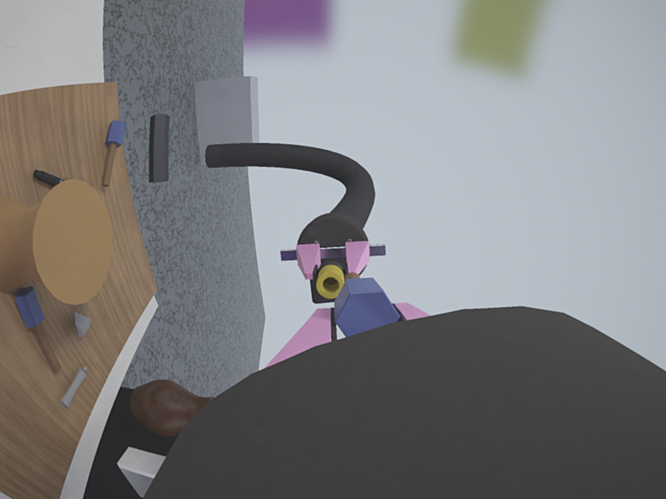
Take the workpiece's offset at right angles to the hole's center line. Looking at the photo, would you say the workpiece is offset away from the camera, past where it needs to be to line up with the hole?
No

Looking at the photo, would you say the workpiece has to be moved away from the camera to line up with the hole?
Yes

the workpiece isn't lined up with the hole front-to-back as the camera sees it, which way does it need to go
back, away from the camera

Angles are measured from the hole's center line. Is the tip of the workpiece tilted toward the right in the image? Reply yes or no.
no

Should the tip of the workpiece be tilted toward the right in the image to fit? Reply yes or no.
yes

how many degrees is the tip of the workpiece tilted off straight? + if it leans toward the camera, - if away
-6°

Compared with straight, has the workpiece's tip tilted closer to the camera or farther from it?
Farther from the camera.

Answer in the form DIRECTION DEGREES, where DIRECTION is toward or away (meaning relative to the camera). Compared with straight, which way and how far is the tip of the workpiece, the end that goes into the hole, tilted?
away 6

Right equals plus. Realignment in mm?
-15 mm

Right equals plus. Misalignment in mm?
15 mm

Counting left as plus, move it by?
15 mm
